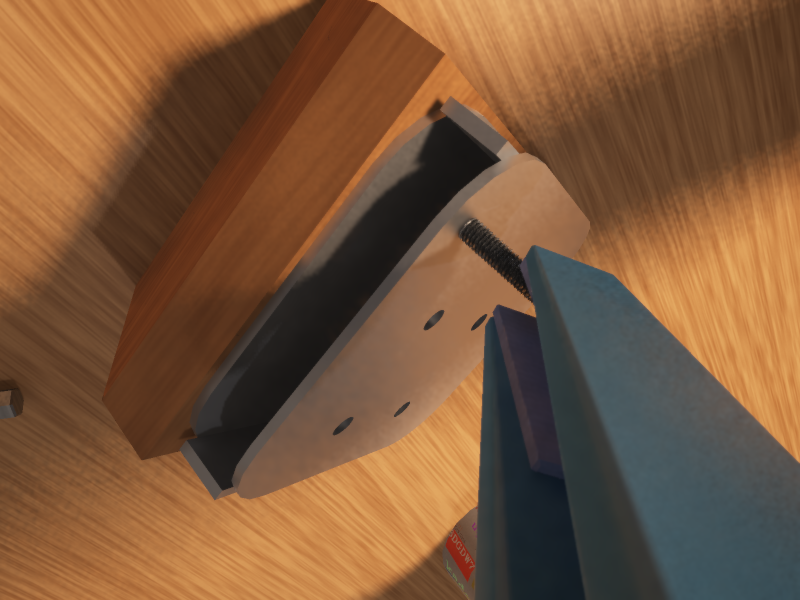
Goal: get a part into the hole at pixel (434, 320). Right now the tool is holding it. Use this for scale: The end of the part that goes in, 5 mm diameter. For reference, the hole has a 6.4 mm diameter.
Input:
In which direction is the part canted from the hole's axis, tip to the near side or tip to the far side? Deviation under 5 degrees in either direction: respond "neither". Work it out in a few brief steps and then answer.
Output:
Tip at (467, 227)
10 mm back along its center line: (507, 263)
If it were straight, that would be at (507, 262)
The difference has a component of 0.6 px to the far side
At about 1.58 px/mm, that's 0.6 / 1.58 = 0.4 mm
Its back end leans asin(0.4 / 10) = 2° that way, so its tip points to the near side
=> neither
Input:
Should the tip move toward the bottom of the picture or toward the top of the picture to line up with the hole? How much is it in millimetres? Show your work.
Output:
Tip at (467, 227), hole at (434, 320)
Gap along the axis ≈ 0.2 mm
Pushed straight in, it lands at (466, 226)
Its miss has a component of 89.1 px toward the top of the picture
Scale that way ≈ 4.92 px/mm
Offset = 89.1 / 4.92 = 18.1 mm
=> down, 18.1 mm
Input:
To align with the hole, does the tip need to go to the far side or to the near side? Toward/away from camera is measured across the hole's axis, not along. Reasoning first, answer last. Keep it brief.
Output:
Tip at (467, 227), hole at (434, 320)
Gap along the axis ≈ 0.2 mm
Pushed straight in, it lands at (466, 226)
Its miss has a component of 40.4 px to the near side
Scale that way ≈ 1.56 px/mm
Offset = 40.4 / 1.56 = 25.9 mm
=> far side
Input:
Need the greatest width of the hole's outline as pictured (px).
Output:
28 px
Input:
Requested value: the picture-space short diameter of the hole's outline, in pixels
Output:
8 px
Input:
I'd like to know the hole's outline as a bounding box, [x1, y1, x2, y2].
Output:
[423, 309, 444, 330]
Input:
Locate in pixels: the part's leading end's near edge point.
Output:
(465, 223)
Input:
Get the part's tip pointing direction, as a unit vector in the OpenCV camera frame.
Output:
[-0.67, -0.67, 0.31]
